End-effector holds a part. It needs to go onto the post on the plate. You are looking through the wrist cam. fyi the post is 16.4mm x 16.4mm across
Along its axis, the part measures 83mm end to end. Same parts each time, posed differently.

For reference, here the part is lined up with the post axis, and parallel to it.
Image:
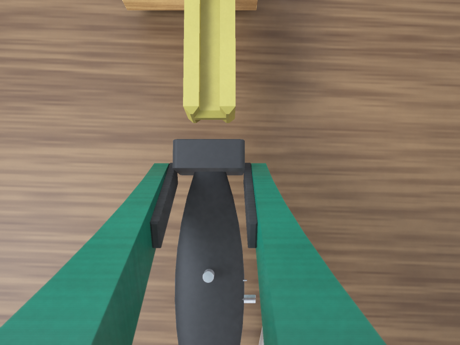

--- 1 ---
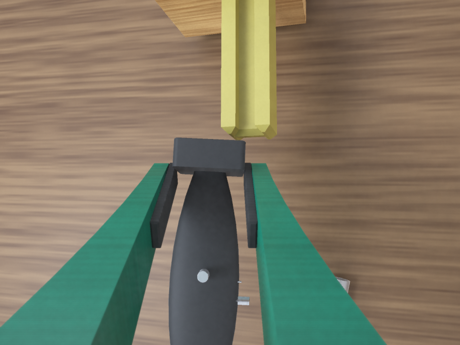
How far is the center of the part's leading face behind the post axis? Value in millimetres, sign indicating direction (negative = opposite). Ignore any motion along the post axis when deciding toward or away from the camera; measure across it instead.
-6.3
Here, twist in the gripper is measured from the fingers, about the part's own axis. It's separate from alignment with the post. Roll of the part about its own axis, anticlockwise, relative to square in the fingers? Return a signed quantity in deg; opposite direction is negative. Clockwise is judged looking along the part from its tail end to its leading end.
0
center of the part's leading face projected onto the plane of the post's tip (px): (211, 132)

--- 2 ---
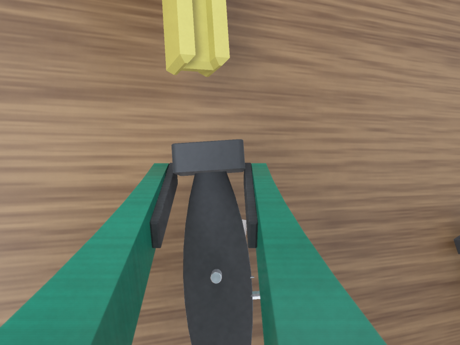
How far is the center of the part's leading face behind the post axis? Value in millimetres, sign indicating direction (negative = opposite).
1.6
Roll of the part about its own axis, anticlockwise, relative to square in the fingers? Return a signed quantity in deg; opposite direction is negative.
0
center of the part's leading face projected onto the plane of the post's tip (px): (204, 71)

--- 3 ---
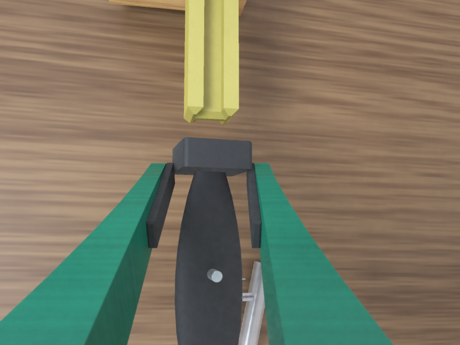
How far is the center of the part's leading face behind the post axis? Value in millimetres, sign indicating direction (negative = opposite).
-1.9
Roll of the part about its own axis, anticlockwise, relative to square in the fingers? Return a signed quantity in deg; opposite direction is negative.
-17
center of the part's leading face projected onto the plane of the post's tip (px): (210, 118)

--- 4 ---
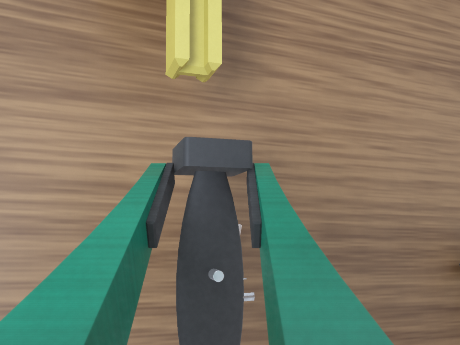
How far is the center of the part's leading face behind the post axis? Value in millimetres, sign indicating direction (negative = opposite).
-7.3
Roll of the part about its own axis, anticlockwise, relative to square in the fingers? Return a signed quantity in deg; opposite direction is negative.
-18
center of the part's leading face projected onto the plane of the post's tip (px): (210, 67)

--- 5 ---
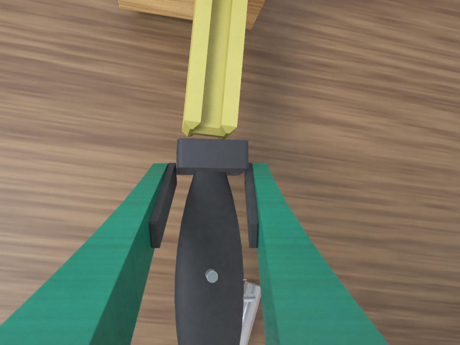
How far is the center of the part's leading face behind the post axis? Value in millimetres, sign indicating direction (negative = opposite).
1.0
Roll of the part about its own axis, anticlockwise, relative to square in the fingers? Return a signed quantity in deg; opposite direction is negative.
-8
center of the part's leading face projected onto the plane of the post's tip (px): (211, 136)

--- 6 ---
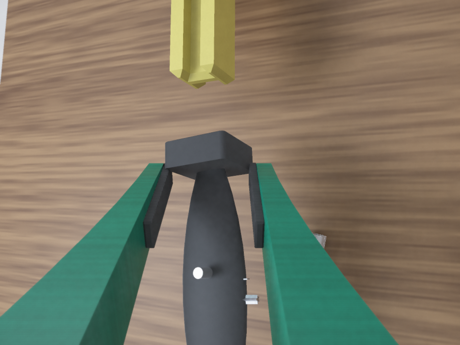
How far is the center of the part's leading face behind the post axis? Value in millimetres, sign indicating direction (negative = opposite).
-1.1
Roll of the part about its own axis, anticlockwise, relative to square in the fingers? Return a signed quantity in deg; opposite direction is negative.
27
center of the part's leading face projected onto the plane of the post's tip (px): (210, 80)

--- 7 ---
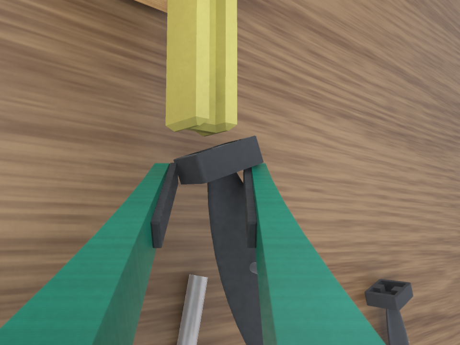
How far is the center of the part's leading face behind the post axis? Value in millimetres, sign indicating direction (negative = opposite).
2.2
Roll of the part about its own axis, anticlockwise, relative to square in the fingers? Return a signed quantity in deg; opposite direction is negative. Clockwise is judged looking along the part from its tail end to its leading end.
-27
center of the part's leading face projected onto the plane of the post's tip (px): (213, 132)
